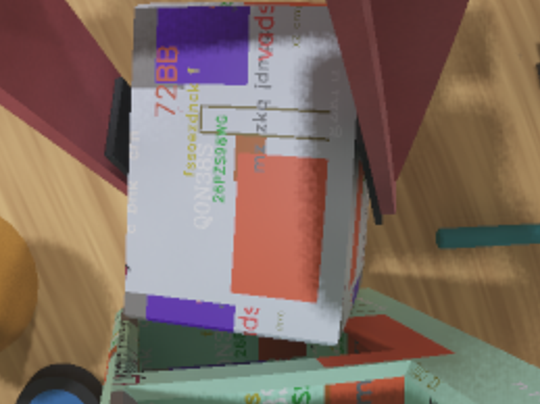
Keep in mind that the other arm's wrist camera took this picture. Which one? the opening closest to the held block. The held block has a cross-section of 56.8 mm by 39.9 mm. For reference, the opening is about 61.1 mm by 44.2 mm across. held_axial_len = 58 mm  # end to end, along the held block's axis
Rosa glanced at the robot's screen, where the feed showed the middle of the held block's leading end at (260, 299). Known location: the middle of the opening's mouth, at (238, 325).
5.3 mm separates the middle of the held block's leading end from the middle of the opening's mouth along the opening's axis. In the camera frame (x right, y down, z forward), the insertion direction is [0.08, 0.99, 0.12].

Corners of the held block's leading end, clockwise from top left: (129, 317), (211, 269), (358, 285), (333, 345)
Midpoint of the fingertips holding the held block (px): (278, 190)
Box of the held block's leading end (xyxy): [129, 269, 358, 345]
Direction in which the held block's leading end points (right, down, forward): [-0.03, 0.98, 0.20]
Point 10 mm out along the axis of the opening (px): (236, 280)
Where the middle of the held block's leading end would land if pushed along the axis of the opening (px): (261, 324)
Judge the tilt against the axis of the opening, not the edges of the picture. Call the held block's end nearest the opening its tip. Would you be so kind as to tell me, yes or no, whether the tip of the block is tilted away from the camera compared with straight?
Yes
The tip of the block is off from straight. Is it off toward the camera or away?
away
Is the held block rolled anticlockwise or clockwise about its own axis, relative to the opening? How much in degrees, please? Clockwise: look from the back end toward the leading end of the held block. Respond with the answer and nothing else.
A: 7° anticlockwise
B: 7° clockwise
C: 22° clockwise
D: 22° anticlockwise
C
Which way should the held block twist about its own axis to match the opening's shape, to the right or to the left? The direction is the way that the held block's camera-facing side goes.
Right
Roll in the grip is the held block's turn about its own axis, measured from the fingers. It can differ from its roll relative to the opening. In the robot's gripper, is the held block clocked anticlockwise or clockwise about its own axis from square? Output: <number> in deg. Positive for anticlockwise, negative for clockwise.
1
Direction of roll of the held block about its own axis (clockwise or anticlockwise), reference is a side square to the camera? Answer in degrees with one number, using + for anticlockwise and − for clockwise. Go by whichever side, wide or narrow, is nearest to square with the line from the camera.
-11
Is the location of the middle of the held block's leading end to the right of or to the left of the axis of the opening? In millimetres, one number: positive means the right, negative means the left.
5
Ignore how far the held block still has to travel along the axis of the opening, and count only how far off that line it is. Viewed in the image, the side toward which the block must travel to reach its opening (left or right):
Left
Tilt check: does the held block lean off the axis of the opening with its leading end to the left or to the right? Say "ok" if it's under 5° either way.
Left
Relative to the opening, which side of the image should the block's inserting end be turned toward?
Right
